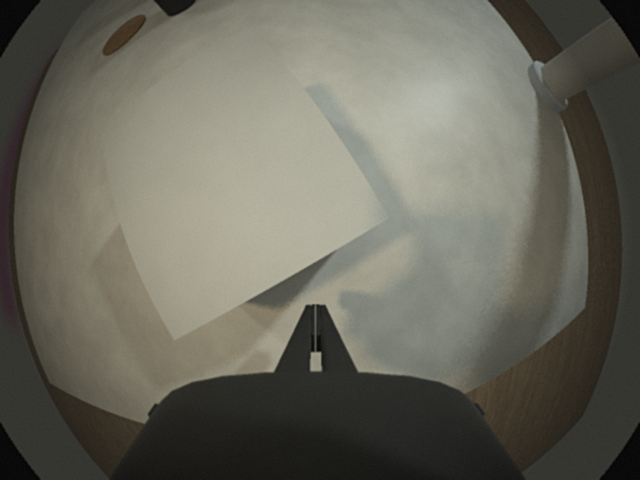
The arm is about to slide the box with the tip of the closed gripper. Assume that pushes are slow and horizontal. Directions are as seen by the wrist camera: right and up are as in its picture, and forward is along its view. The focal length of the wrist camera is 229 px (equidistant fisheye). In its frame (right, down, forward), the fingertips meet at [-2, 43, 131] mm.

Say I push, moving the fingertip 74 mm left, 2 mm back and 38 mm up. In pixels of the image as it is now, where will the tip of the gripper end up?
[197, 247]

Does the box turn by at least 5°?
Yes.

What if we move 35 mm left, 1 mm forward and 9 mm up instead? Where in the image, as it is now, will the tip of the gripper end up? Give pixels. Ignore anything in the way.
[257, 296]

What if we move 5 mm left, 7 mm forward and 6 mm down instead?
[308, 318]
